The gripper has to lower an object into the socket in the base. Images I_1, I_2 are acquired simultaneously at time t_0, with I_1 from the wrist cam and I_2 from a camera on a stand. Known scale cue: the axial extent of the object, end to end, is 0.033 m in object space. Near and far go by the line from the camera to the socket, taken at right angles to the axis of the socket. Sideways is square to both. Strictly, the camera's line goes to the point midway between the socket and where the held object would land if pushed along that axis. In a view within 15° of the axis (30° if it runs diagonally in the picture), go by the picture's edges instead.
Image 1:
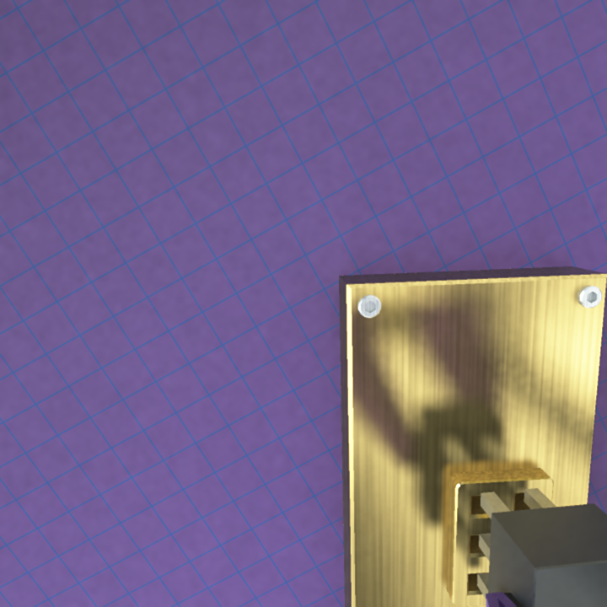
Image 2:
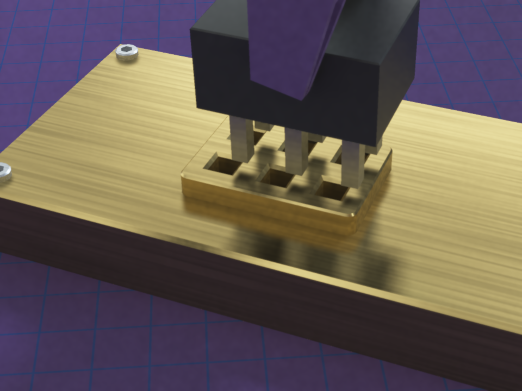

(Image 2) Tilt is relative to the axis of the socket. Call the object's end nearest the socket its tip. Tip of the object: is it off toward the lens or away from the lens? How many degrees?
Away from the lens, 2.7°
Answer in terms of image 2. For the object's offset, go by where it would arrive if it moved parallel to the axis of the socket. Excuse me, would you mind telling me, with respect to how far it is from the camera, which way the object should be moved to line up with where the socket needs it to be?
Farther from the camera
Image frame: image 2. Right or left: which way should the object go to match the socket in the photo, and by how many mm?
Left, 4.1 mm
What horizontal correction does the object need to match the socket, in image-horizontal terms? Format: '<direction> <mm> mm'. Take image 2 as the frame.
left 4.1 mm
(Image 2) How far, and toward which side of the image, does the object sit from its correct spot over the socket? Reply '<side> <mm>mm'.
right 4.1mm
